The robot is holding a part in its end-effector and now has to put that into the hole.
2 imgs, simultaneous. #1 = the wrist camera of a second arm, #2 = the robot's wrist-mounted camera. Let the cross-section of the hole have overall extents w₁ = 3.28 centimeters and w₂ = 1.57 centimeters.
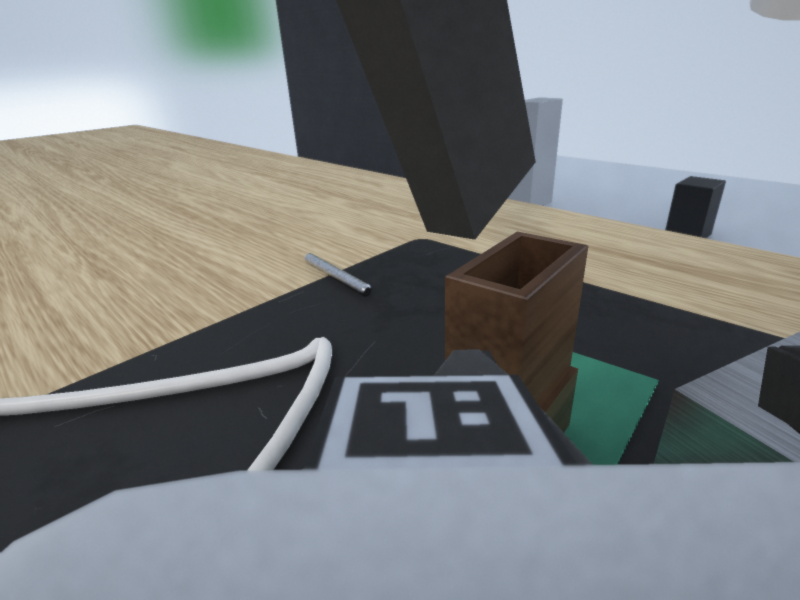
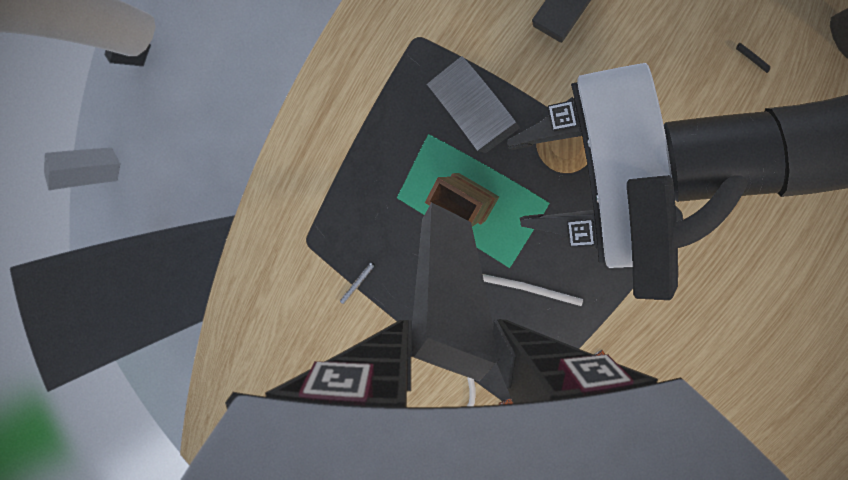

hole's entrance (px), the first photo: (520,259)
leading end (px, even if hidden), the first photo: (483,200)
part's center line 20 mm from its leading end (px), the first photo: (463,128)
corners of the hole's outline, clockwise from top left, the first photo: (462,274), (521,235), (573,246), (520,289)
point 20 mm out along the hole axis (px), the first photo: (526,184)
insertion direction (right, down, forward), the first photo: [0.04, 0.88, 0.46]
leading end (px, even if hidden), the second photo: (446,219)
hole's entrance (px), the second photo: (452,203)
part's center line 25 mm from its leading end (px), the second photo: (447,234)
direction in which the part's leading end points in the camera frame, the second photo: [0.04, -0.44, 0.89]
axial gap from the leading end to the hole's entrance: 15.7 mm
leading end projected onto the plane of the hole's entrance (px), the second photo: (452,217)
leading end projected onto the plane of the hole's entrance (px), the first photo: (481,257)
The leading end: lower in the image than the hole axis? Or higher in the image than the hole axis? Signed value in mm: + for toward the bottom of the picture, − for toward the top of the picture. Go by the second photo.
9.5
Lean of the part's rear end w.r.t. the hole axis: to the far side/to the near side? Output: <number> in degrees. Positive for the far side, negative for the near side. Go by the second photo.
-11
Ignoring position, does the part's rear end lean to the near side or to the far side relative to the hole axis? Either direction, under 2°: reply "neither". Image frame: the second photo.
near side
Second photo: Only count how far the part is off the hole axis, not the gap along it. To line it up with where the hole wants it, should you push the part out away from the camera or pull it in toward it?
Pull in
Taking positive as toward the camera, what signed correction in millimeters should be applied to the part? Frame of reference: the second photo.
+4.2 mm
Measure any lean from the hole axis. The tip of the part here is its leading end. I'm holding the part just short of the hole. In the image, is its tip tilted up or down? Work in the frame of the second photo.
Up
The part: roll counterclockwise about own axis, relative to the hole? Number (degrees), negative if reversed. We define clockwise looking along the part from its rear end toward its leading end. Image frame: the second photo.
-2
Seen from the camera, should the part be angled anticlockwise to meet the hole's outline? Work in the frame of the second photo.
Yes
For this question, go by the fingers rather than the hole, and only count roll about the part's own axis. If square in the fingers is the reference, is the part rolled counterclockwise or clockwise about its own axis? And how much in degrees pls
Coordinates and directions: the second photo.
26° clockwise
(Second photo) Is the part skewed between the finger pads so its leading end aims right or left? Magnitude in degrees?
3° right
